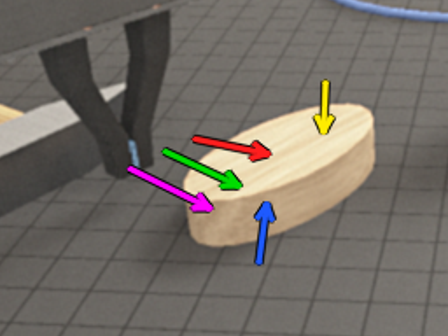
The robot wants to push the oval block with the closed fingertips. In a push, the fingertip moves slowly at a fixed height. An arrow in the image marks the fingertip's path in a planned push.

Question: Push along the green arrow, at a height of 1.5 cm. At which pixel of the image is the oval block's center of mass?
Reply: (286, 169)

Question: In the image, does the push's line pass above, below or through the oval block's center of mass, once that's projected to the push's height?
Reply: Below it

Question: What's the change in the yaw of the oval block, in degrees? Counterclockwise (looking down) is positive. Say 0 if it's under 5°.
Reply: 25
